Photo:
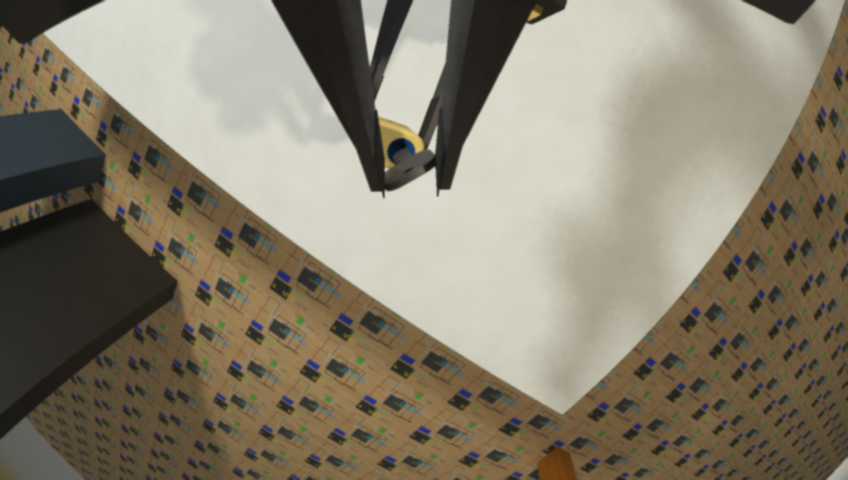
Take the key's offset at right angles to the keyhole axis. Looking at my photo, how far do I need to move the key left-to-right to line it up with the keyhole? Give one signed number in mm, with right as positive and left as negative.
+1.4 mm

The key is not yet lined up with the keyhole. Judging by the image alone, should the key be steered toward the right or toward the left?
Toward the right

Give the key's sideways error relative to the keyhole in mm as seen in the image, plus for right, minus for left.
-1.4 mm

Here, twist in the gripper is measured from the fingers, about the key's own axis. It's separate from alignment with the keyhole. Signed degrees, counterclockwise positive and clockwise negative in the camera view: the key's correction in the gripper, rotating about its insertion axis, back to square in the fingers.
-27°

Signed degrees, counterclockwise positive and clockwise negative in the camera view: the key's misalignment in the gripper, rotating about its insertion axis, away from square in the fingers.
27°

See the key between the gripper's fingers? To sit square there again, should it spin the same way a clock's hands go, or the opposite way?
It should spin the same way as a clock's hands, by 27°.

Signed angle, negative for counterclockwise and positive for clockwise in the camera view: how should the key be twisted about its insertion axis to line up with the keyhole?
-40°

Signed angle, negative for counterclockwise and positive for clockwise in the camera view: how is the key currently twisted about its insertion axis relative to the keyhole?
40°
